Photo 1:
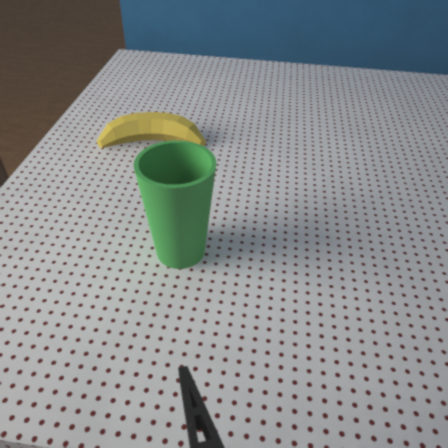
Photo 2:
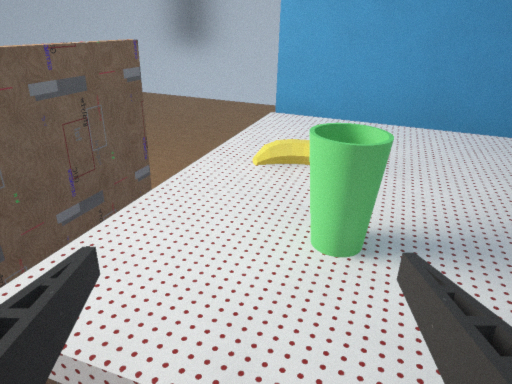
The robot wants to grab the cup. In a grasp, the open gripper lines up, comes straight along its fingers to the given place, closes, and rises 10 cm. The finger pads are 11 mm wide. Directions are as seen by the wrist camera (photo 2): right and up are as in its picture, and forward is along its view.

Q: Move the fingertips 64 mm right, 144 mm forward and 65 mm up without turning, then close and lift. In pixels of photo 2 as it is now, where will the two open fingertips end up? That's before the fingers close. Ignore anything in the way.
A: (270, 133) and (411, 136)

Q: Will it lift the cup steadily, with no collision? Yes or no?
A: Yes

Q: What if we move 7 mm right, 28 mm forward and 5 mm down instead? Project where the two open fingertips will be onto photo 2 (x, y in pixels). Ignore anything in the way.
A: (143, 259) and (390, 264)

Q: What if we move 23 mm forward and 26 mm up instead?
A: (122, 184) and (377, 190)

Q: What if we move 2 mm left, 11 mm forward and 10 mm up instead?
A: (106, 226) and (383, 232)
